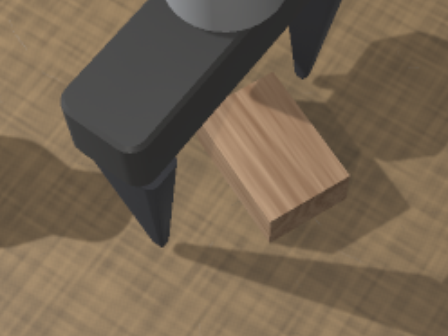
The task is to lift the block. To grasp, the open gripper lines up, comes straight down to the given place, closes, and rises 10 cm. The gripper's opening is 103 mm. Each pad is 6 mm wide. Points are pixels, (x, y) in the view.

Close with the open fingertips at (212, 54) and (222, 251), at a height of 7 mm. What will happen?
It slips out as the fingers close.
